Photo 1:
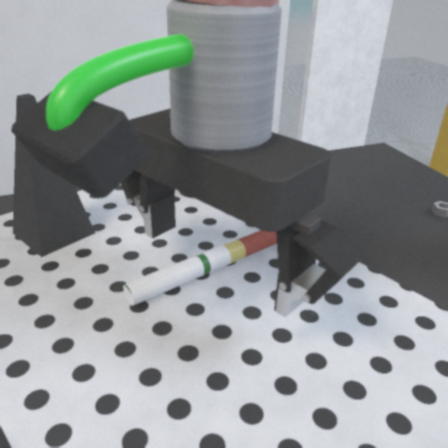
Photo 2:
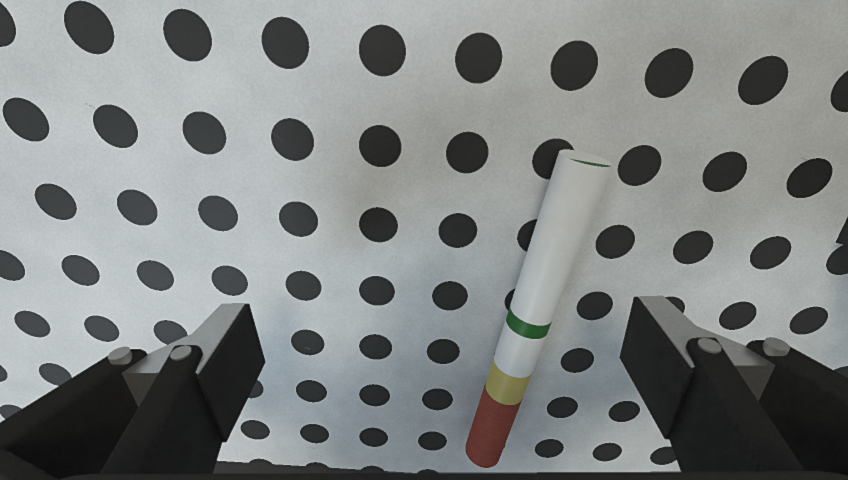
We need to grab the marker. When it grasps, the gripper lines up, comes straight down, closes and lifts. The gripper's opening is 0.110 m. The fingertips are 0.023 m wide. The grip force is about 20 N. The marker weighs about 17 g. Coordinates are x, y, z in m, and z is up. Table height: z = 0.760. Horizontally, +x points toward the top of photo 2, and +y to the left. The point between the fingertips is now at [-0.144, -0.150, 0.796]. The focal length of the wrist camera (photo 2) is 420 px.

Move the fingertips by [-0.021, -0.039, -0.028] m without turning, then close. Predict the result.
It's held firmly, and lifts cleanly.

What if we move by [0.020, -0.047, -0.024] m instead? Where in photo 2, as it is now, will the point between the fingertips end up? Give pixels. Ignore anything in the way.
[583, 236]
